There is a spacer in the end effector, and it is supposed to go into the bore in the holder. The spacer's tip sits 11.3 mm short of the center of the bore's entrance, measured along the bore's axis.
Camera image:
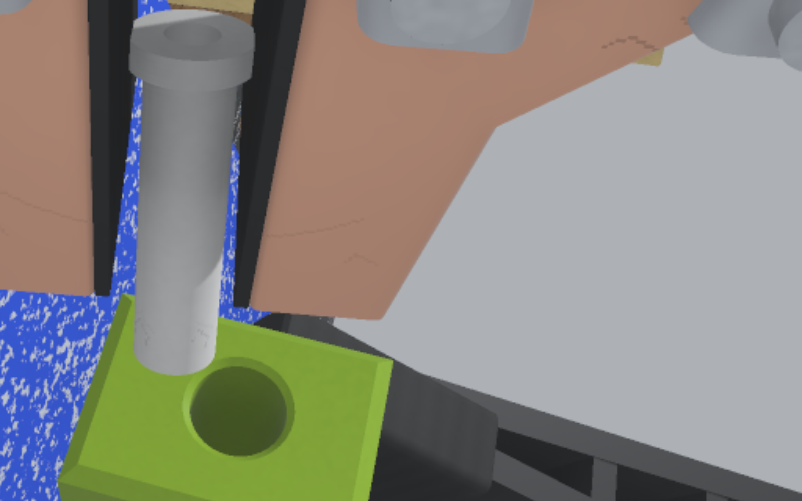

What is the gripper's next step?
Swing the spacer's tail end 24 deg nearer to the camera, pivoting on its tip. Shift the spacer 5.4 mm to the right and 1.1 mm further from the camera. Then slide it straight in.
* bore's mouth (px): (238, 407)
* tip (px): (174, 348)
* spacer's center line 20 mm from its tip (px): (188, 104)
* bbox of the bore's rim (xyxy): [190, 363, 287, 453]
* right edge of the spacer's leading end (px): (215, 352)
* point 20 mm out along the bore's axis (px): (258, 284)
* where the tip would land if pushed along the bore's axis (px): (171, 411)
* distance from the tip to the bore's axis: 5.6 mm
